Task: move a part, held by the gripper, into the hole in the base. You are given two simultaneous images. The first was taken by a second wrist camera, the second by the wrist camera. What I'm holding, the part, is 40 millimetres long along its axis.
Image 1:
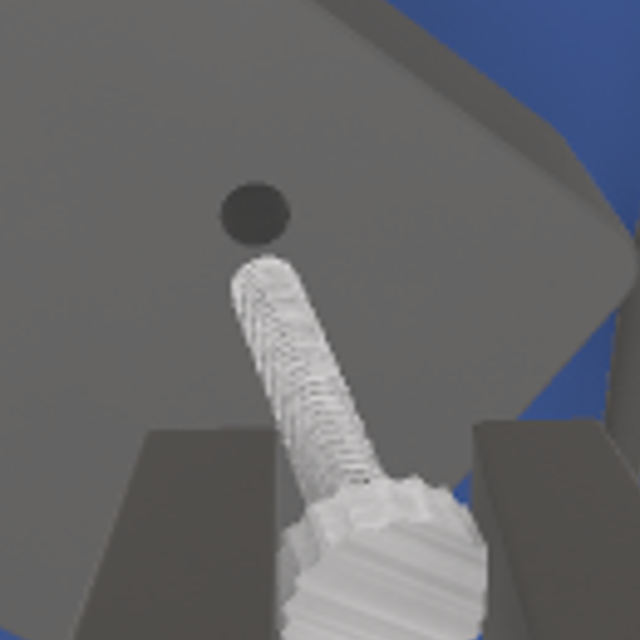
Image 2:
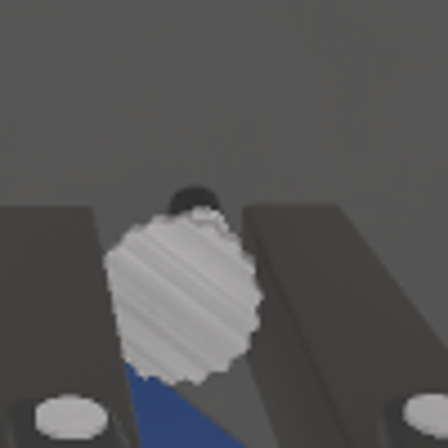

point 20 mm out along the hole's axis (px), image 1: (272, 312)
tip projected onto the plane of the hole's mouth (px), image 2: (196, 205)
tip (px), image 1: (264, 285)
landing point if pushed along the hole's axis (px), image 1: (253, 221)
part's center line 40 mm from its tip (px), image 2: (176, 302)
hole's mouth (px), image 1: (254, 215)
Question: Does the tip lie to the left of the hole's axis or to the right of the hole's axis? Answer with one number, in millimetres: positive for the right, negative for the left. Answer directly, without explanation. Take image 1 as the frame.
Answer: -0.2
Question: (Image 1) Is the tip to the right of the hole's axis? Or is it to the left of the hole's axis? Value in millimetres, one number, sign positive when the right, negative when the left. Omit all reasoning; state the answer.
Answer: -0.2
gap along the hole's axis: 13.5 mm
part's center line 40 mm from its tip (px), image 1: (390, 604)
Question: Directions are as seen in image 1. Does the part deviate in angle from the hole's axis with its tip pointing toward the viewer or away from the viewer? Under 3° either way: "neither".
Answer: toward
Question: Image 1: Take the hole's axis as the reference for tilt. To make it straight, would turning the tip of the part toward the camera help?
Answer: No
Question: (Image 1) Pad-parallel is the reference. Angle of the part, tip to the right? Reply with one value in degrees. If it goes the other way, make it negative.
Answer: -12.0
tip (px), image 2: (203, 234)
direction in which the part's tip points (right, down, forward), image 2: [0.19, -0.12, 0.97]
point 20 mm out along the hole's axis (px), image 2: (205, 255)
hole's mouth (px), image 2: (194, 211)
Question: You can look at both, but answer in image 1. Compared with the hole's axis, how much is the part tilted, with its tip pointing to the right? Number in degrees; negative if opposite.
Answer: -6.3
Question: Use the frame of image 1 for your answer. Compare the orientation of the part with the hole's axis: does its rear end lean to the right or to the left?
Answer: right
